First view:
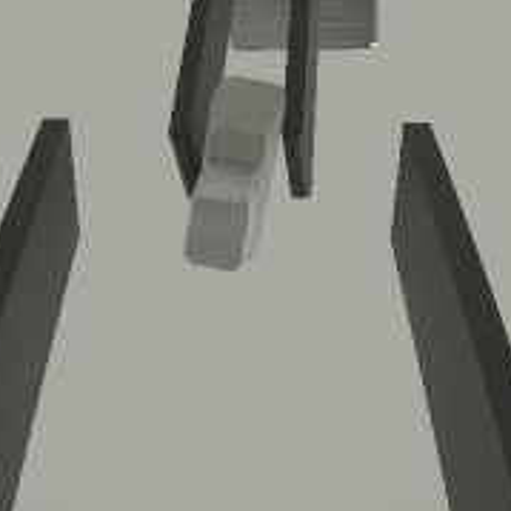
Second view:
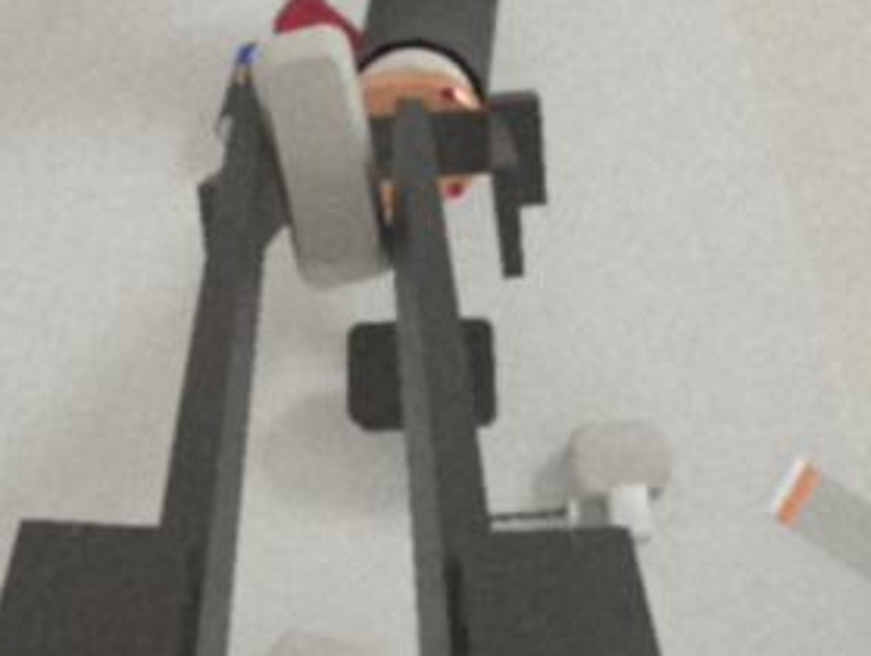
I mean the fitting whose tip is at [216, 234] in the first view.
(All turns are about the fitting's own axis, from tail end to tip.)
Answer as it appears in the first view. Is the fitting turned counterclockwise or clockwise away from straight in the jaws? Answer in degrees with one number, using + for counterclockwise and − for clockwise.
-13
